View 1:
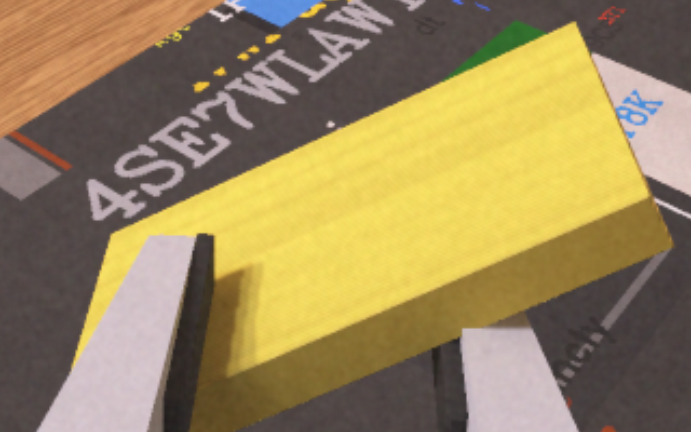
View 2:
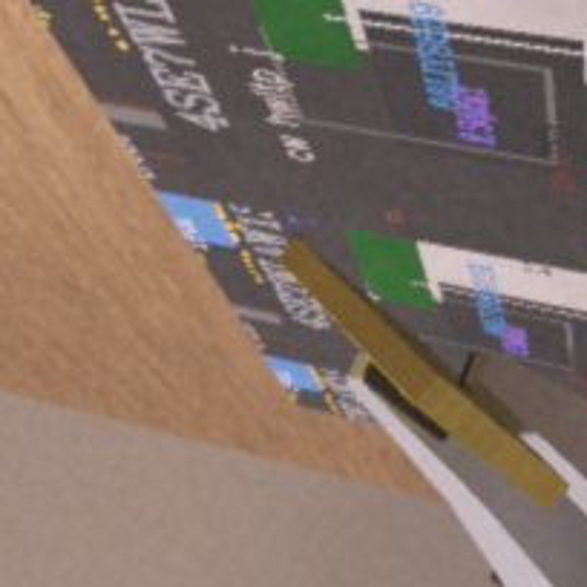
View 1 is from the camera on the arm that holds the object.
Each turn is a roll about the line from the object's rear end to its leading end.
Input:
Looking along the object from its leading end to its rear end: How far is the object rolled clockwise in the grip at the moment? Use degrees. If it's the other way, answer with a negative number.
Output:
30.0

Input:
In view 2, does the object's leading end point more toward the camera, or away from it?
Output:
Toward

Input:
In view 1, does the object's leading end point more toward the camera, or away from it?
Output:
Away

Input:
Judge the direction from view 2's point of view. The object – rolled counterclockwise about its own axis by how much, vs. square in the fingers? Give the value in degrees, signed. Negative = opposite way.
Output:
-30.0

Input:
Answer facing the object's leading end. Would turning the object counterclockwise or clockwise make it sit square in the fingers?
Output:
Counterclockwise

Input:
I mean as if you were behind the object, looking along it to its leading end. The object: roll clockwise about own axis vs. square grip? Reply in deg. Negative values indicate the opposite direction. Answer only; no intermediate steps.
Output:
-30.0
